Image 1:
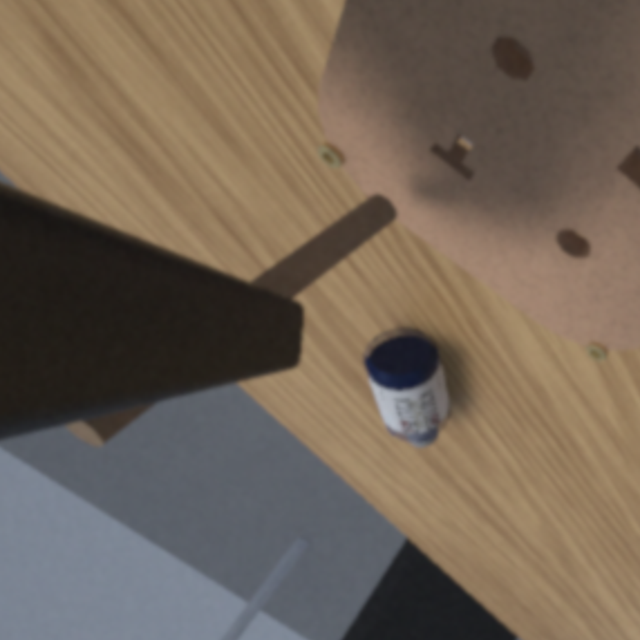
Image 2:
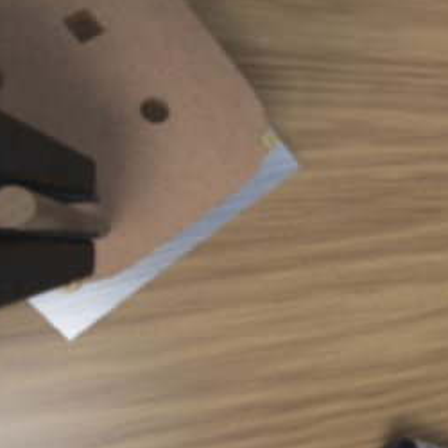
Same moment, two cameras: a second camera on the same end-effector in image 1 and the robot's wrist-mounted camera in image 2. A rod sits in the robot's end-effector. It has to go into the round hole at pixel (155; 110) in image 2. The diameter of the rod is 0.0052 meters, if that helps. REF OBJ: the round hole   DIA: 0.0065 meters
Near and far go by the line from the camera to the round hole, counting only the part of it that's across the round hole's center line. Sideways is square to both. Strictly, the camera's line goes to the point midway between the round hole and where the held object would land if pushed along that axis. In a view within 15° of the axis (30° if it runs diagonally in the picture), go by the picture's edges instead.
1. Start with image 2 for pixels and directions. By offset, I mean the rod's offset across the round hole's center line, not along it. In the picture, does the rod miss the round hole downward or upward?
It misses downward in the picture.
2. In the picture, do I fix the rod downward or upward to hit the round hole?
Fix it upward in the picture.
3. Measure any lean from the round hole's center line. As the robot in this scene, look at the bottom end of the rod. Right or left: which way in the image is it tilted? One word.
right
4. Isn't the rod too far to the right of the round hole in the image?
No
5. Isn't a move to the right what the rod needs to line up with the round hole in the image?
Yes
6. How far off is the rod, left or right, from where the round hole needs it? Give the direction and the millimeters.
11.8 mm left
